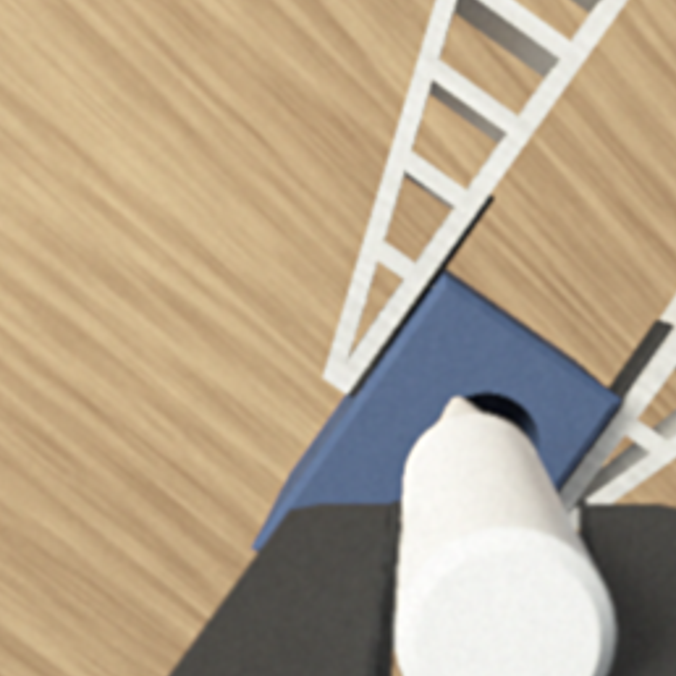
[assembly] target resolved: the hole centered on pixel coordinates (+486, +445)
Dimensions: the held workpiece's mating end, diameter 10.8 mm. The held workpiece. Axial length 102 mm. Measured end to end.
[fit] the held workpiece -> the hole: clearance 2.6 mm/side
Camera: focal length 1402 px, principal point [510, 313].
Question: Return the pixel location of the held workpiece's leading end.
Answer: [458, 405]
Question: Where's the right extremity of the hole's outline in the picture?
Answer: [540, 445]
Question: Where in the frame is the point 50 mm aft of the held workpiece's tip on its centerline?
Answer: [472, 475]
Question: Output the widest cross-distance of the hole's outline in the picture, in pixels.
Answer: 108 px
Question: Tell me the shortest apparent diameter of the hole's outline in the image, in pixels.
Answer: 106 px
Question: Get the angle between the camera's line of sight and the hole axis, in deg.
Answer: 9.6°
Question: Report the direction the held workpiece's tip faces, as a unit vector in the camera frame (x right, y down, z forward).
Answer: [-0.06, -0.07, 1.00]
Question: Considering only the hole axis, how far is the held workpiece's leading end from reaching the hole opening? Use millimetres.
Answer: Unclear when looking along the axis: roughly 21 to 43 mm. A look from the side would help.
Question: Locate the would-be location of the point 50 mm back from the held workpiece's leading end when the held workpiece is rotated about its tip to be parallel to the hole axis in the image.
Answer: [472, 475]
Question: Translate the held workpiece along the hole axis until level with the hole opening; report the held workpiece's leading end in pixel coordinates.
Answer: [453, 383]
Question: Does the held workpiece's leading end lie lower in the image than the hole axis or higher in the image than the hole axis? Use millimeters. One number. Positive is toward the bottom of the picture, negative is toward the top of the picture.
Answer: -9
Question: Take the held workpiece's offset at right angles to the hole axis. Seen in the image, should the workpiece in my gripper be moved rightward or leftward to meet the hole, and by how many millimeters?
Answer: Rightward, 5 mm
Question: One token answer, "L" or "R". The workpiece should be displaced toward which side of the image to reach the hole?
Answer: R
